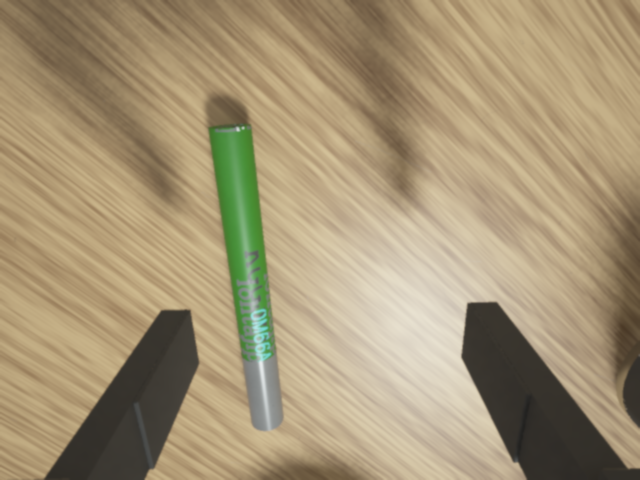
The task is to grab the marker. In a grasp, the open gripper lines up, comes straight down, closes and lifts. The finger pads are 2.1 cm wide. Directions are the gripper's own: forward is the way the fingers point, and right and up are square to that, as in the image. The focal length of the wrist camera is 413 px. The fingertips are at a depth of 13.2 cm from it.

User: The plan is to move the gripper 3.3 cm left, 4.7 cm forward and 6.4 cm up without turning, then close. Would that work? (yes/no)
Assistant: yes

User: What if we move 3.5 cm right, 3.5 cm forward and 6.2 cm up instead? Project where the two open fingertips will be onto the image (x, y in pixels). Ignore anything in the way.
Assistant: (299, 124) and (549, 116)

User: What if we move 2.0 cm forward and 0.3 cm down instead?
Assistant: (211, 312) and (445, 306)

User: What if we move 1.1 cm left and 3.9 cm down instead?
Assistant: (179, 430) and (420, 425)

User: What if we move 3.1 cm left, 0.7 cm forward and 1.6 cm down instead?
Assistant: (120, 364) and (364, 359)

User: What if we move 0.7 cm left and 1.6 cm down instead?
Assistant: (180, 377) and (436, 371)

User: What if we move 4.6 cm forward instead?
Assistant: (226, 273) and (428, 268)

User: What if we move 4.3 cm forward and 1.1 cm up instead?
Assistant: (221, 253) and (432, 248)
